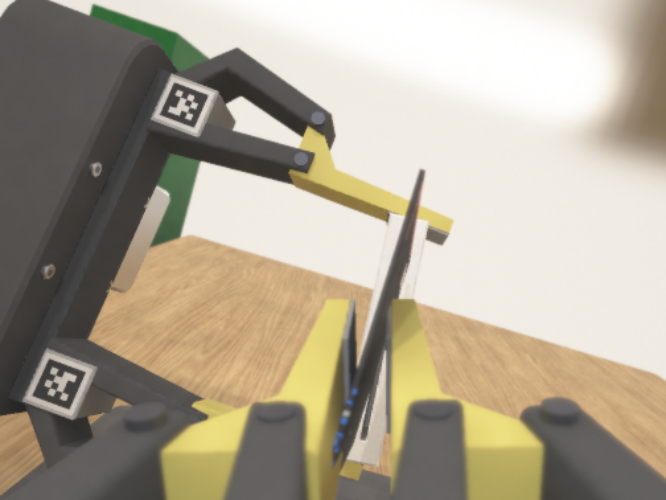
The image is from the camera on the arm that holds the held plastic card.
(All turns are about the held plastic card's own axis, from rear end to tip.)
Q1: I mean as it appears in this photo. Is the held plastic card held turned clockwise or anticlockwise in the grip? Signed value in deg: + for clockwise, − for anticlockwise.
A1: 18
